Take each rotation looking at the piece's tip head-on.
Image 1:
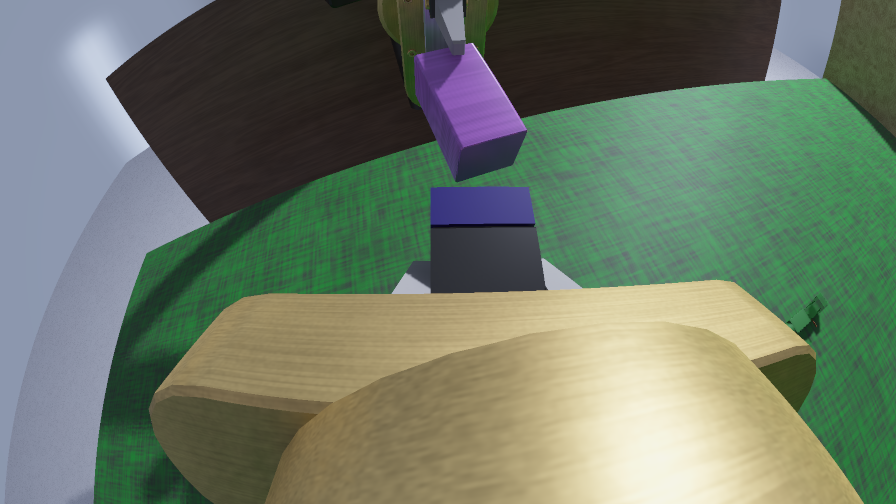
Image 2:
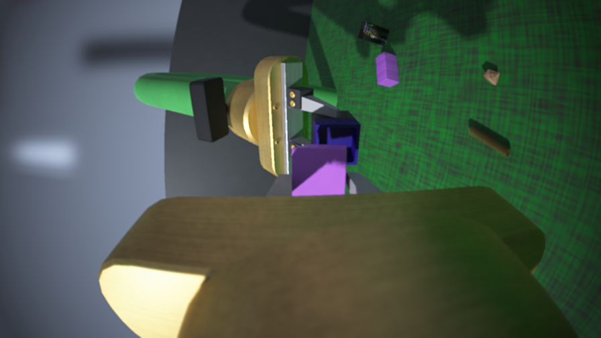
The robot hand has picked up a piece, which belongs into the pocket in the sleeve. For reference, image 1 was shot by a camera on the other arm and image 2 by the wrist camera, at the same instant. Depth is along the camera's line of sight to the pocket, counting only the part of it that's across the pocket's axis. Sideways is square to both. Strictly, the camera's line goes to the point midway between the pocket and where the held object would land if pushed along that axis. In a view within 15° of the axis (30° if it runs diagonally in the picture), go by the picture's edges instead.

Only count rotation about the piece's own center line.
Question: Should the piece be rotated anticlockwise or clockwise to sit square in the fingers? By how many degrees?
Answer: clockwise, 2.3°
